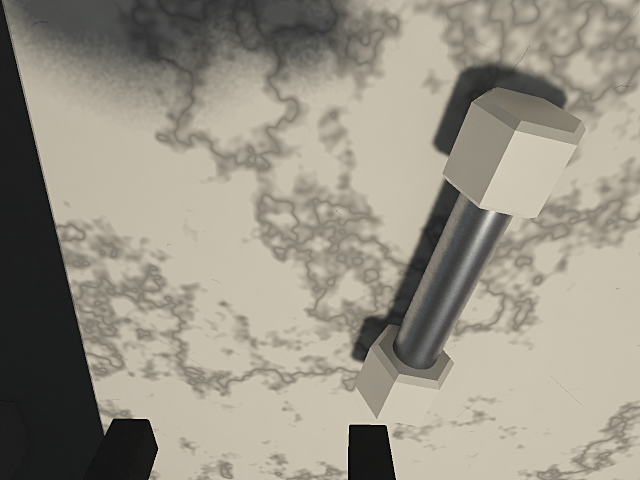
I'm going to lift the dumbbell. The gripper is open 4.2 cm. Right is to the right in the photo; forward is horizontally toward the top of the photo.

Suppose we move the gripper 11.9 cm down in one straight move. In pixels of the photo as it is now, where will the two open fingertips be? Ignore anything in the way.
(240, 173) and (345, 174)

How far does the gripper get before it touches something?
All the way
